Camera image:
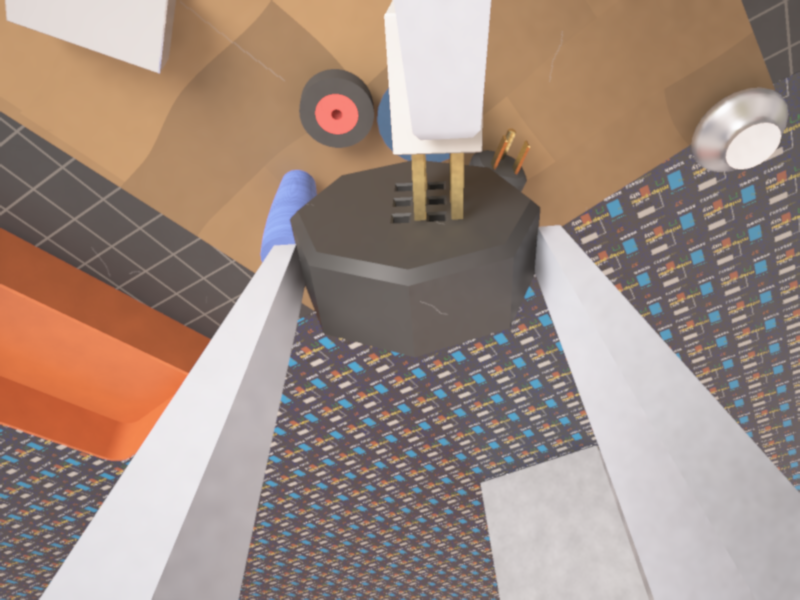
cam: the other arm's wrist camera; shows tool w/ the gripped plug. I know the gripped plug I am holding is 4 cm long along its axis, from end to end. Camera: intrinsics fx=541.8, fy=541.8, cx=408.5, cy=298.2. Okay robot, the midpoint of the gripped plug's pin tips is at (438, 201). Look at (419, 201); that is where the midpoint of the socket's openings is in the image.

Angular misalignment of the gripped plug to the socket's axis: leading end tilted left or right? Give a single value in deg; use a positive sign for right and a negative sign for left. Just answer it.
-1.3
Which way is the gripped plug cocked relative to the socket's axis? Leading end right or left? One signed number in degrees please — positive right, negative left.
-1.3
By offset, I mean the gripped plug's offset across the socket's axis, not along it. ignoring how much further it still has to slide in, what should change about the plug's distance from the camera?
make it farther
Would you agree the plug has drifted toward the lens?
Yes
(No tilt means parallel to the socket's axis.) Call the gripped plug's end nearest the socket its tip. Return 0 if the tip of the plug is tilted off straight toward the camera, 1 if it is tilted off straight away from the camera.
0
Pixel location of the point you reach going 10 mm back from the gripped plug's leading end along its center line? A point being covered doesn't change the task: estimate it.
(437, 159)
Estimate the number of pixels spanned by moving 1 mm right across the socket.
4.3
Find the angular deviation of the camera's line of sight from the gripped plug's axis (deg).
65.5°
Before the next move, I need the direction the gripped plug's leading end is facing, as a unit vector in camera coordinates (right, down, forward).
[0.05, 0.82, 0.57]
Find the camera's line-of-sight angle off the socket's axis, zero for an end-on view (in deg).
63.8°
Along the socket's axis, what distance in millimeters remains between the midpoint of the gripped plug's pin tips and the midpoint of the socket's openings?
0.6 mm
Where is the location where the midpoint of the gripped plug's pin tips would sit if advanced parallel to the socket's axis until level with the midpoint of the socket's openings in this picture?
(438, 203)
